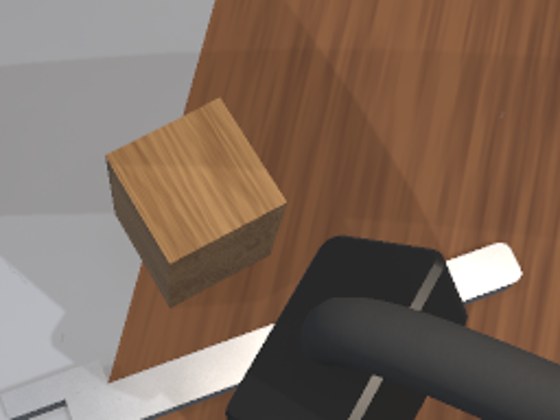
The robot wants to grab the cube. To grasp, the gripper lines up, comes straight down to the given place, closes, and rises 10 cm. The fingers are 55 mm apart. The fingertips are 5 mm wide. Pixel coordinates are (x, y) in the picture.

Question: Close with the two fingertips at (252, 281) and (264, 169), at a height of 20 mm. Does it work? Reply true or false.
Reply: false
